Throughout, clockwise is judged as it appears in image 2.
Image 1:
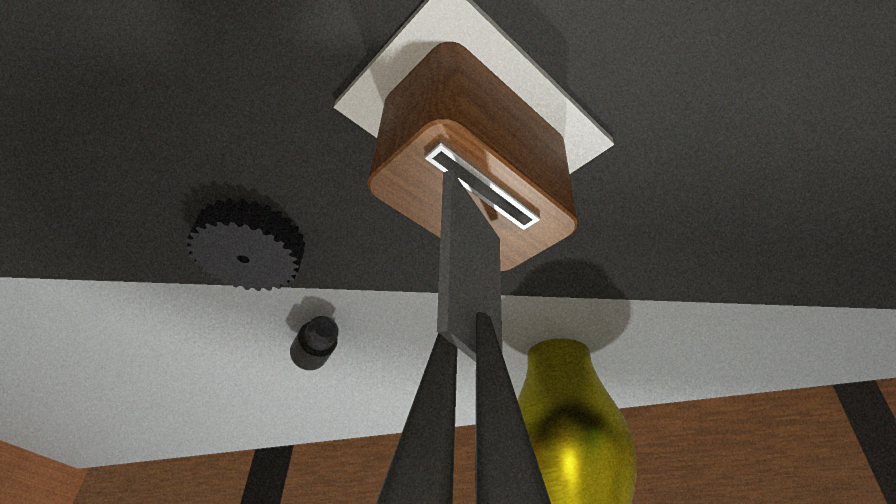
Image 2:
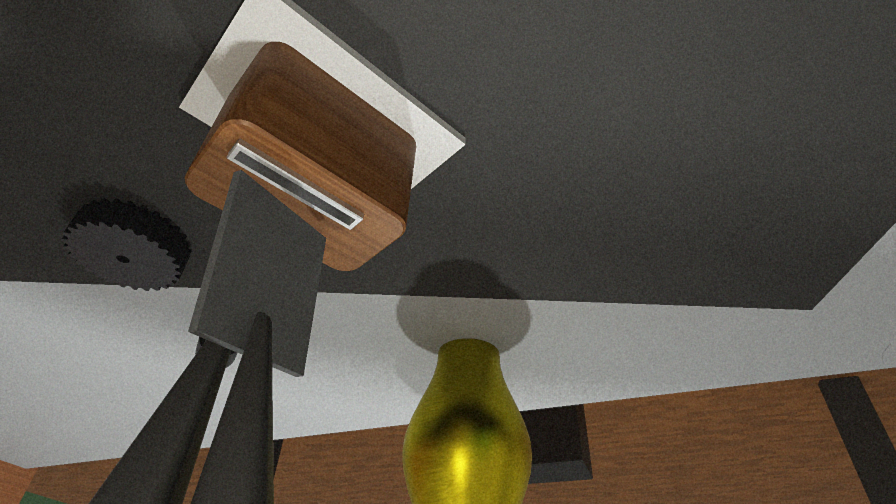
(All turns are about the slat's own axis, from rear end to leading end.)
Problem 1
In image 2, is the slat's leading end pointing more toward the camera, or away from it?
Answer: Away

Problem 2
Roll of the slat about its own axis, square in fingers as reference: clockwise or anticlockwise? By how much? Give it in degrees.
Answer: Anticlockwise, 23.7 degrees
